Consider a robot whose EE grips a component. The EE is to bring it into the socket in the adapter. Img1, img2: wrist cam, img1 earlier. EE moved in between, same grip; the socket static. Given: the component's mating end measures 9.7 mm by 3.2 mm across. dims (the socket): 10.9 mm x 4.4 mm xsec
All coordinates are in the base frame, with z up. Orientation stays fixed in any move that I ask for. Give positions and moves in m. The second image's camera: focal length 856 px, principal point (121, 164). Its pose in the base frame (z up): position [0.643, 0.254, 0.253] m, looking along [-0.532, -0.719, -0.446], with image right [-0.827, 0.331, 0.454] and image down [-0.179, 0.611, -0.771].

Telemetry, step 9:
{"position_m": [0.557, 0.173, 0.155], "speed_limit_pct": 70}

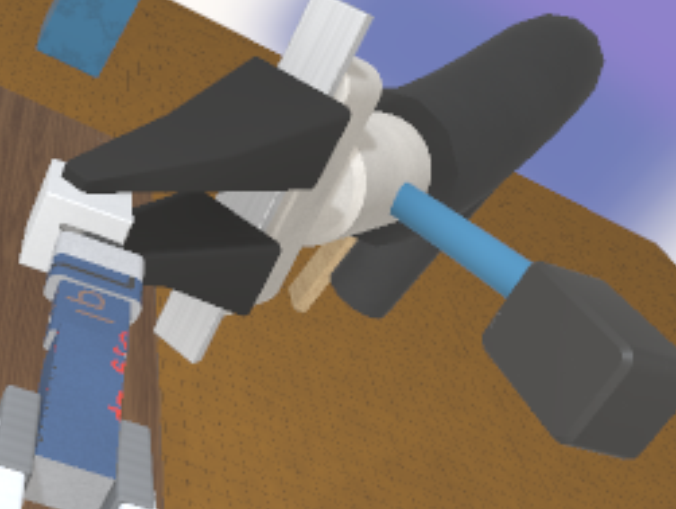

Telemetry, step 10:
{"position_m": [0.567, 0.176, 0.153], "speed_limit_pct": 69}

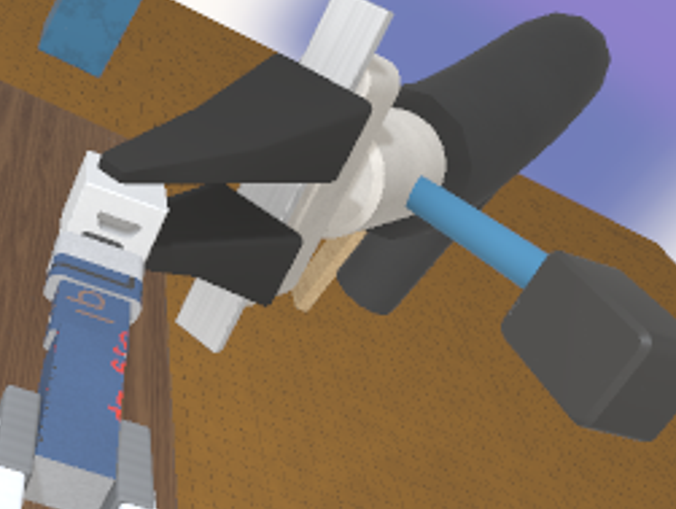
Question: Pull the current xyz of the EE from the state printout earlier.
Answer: [0.567, 0.176, 0.153]

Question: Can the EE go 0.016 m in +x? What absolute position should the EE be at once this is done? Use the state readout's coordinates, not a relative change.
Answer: [0.583, 0.176, 0.153]

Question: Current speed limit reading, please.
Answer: 69%

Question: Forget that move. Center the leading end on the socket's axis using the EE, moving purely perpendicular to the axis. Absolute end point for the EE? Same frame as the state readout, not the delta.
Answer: [0.563, 0.178, 0.153]
